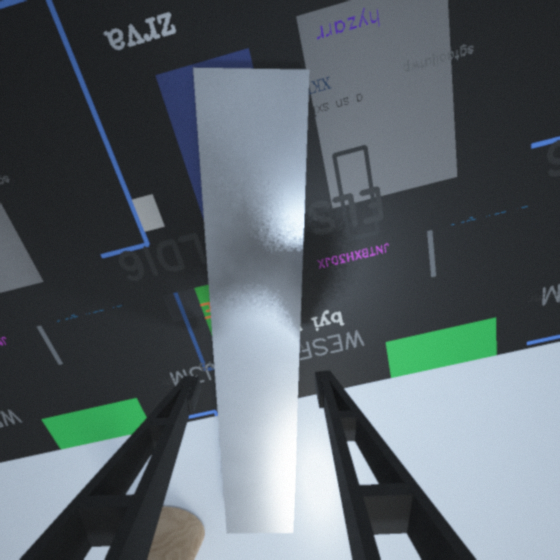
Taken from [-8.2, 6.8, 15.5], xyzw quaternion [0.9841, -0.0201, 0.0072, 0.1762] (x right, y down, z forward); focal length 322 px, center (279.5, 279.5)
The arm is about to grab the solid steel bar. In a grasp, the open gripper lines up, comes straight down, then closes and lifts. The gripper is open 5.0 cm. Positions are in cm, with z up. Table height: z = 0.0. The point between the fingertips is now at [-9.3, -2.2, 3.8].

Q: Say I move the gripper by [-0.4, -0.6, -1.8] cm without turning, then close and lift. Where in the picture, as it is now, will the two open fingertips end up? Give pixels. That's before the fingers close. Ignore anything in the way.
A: [201, 369] and [302, 365]

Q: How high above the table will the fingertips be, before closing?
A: 2.0 cm

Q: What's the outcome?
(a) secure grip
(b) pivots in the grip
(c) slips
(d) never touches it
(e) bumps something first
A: d
